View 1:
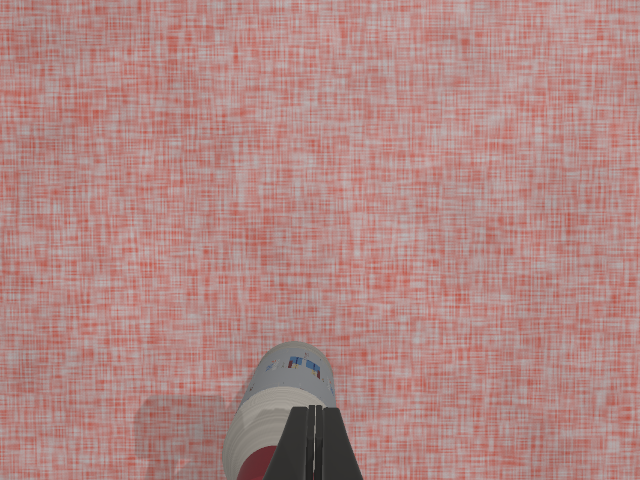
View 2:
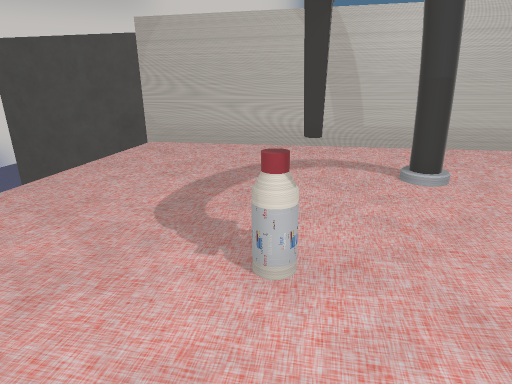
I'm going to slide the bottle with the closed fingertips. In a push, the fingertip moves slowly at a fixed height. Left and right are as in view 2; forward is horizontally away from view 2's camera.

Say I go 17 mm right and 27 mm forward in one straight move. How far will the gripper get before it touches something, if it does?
All the way
